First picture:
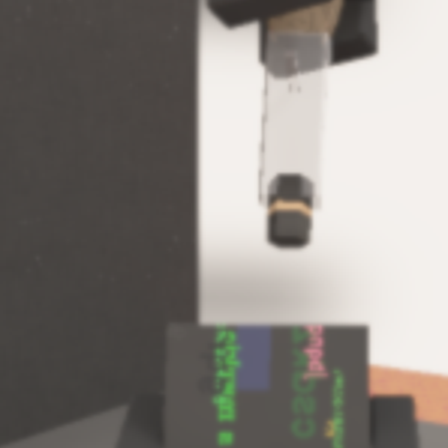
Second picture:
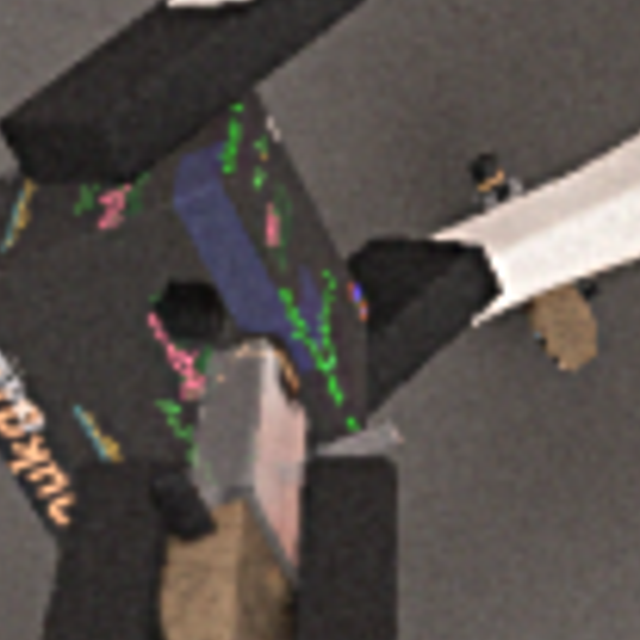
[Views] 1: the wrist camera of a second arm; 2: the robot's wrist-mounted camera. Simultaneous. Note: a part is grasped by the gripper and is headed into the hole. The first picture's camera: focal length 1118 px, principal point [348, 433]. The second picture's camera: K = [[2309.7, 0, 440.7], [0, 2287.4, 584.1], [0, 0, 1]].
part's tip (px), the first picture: [288, 243]
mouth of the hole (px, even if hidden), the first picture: [297, 341]
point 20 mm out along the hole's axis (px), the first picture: [299, 208]
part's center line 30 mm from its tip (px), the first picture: [298, 42]
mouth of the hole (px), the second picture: [190, 312]
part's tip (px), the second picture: [260, 361]
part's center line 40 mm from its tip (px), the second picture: [234, 617]
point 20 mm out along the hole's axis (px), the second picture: [172, 426]
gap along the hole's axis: 12.1 mm
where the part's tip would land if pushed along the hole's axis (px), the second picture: [266, 295]
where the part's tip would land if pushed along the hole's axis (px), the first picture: [287, 327]

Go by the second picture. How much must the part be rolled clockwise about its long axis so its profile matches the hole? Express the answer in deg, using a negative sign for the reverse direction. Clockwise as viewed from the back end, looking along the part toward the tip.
-0.7

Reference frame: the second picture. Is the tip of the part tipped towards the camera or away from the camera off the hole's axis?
away

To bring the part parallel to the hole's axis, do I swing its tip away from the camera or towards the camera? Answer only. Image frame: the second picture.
towards

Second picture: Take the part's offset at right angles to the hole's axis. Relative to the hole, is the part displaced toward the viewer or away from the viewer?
Toward the viewer

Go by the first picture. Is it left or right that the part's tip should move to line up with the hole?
right

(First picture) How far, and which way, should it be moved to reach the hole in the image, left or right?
1.5 mm right
